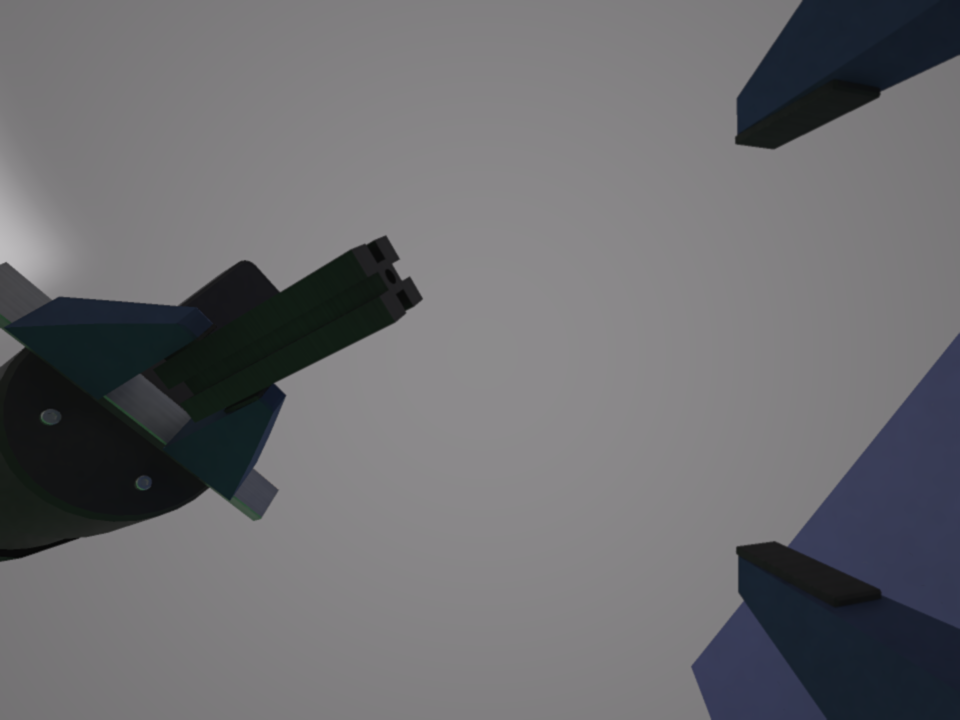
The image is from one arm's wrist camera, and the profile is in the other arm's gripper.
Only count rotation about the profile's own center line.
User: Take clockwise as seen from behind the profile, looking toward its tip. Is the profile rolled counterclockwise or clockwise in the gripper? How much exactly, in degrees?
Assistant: counterclockwise, 13°
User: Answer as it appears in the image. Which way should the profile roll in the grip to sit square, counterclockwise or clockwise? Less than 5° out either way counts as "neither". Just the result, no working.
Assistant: counterclockwise
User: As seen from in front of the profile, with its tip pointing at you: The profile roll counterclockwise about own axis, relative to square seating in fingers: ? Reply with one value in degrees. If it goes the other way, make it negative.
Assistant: -13
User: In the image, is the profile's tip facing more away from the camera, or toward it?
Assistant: toward
